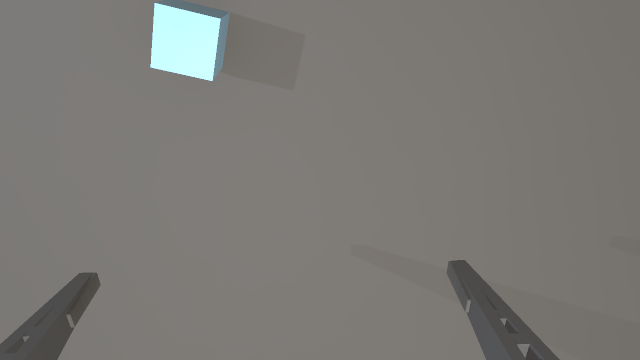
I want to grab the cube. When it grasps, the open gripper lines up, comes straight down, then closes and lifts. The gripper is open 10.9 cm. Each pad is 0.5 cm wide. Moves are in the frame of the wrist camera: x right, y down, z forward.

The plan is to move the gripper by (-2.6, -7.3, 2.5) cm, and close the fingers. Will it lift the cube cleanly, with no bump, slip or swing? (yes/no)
yes
